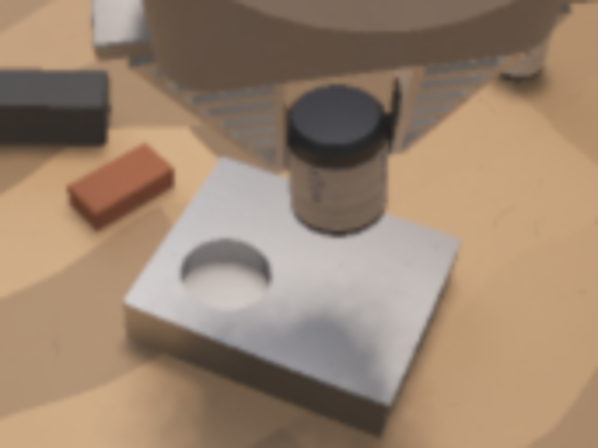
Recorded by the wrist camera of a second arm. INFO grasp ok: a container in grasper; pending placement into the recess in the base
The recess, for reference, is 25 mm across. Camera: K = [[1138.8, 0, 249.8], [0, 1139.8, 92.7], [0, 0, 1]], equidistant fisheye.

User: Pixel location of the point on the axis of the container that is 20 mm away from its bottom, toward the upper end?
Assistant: (337, 147)
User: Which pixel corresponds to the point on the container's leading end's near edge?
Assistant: (337, 236)
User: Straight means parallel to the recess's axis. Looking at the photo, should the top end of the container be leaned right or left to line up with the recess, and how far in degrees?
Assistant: Right, 6.4°
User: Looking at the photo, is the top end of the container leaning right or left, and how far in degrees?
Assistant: Left, 6.4°
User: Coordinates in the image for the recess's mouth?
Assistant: (225, 273)
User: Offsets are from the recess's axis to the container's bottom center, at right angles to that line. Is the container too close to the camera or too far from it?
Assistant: Too close
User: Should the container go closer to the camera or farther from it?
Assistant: Farther
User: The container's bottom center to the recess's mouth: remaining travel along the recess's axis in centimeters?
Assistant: 4.0 cm
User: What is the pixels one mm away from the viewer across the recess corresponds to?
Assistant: 2.9
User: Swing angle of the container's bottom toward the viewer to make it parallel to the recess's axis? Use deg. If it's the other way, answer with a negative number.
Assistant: 1.0
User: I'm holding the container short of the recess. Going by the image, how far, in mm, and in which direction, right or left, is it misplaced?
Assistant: 27 mm, right
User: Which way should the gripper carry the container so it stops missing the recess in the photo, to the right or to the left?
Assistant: It should carry it to the left.
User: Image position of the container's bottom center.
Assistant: (339, 206)
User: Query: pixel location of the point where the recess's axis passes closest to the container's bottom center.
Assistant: (229, 171)
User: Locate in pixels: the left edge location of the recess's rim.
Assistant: (180, 269)
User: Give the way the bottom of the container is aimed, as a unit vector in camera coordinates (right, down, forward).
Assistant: [0.08, 0.74, 0.67]
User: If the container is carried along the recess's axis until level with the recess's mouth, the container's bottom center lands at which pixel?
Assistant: (325, 306)
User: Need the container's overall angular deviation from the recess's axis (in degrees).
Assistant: 6.5
